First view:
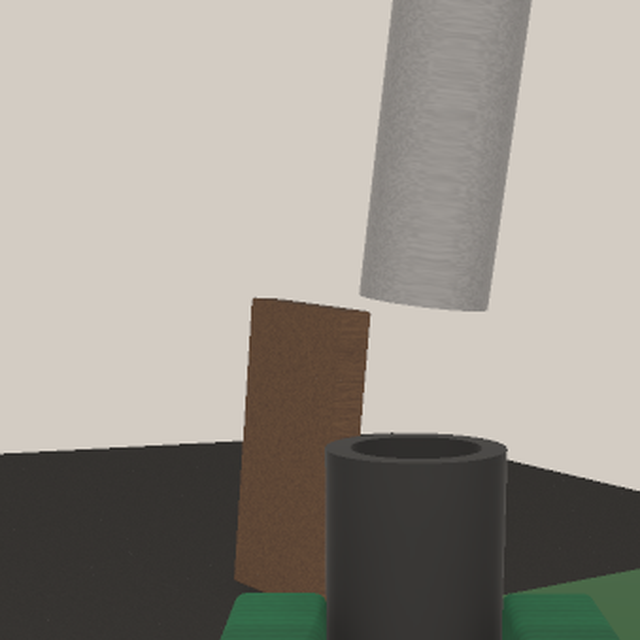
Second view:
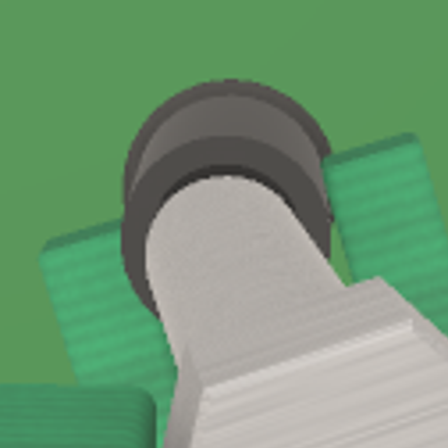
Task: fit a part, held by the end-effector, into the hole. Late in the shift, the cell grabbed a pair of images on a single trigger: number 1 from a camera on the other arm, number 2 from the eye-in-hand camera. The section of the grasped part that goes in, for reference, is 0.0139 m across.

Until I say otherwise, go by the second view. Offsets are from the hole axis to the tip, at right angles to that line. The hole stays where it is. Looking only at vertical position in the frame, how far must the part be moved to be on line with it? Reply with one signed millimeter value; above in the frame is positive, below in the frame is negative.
-1.8 mm

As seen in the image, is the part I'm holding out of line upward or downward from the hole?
upward

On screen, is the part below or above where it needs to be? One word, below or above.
above

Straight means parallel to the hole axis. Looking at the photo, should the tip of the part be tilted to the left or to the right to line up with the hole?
To the right.

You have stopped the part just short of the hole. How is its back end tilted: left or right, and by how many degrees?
Right, 7°
